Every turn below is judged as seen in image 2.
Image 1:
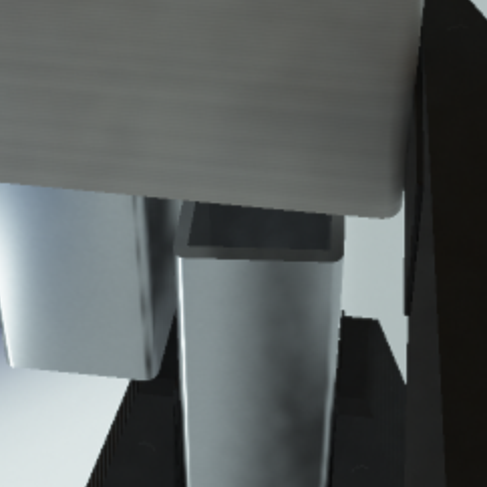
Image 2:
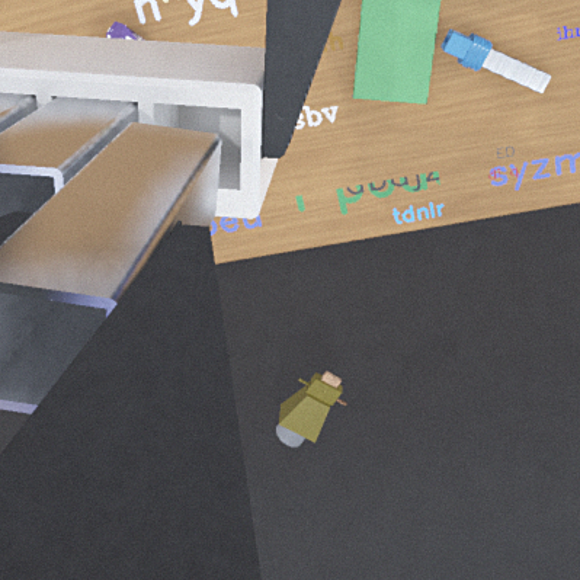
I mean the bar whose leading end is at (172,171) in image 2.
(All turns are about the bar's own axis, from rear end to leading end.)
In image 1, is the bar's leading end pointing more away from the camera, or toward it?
toward
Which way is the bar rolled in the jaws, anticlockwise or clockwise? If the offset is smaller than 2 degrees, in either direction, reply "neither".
clockwise
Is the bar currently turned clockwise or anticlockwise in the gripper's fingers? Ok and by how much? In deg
clockwise, 4.4 degrees
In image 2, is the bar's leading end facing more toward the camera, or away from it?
away
